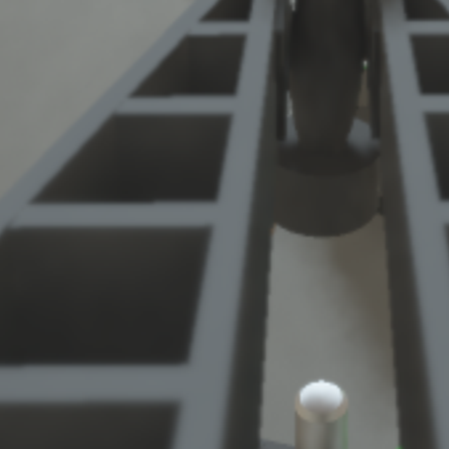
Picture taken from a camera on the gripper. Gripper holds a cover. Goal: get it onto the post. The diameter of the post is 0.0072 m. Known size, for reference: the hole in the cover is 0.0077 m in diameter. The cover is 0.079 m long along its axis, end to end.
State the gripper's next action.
Tilt the cover's back end 3° to the left, pivoting on its leading end. Shift the cover 0.0025 m toward the viewer. Then push it straight on.
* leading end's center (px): [319, 201]
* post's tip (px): [321, 397]
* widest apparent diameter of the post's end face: 42 px
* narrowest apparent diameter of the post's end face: 32 px
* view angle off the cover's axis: 56°
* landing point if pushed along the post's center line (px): [320, 383]
